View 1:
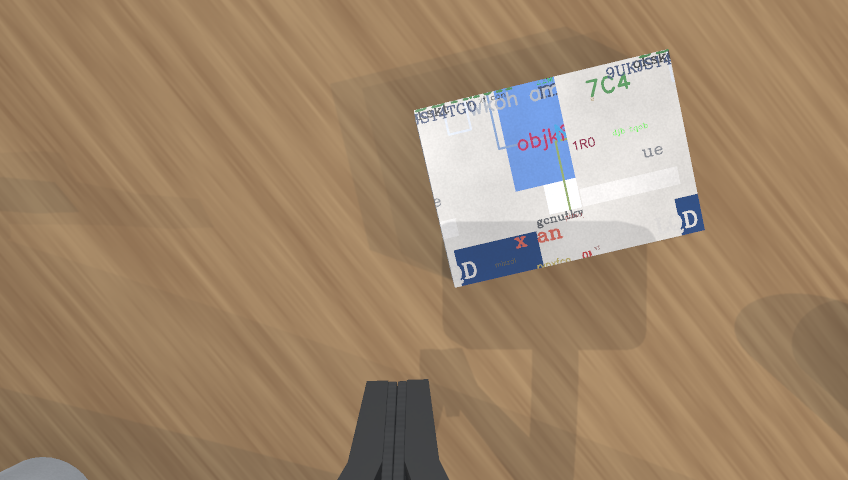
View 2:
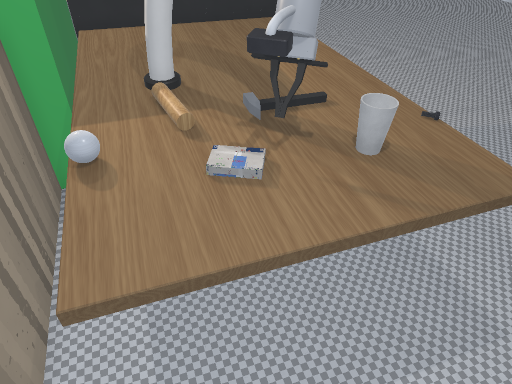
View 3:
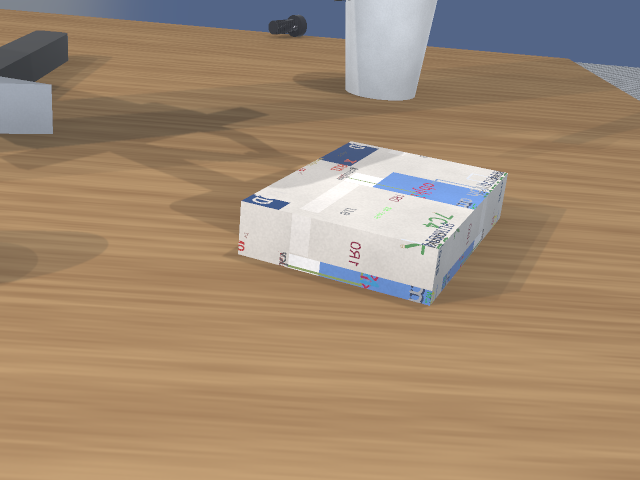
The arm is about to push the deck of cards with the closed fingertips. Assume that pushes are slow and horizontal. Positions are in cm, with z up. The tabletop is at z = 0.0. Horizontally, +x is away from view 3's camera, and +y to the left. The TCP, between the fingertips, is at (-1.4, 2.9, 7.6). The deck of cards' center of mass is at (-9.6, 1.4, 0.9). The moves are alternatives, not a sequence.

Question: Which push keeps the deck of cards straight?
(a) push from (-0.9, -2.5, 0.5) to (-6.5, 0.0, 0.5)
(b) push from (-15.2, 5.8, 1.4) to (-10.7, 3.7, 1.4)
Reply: (a)

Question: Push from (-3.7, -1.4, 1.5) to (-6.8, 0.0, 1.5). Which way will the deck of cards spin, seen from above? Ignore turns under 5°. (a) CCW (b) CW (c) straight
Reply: c

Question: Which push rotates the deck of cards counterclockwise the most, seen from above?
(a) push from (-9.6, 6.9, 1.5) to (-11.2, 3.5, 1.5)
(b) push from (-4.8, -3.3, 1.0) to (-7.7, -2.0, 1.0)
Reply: (a)
